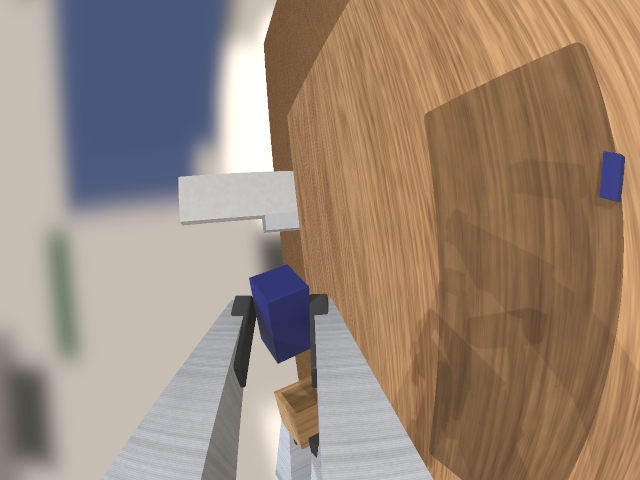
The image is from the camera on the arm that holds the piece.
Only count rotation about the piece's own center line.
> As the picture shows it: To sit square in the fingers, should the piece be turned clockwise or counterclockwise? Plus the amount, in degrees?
clockwise, 31°
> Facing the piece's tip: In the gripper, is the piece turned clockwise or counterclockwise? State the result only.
clockwise
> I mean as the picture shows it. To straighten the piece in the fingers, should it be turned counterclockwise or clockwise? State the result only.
clockwise
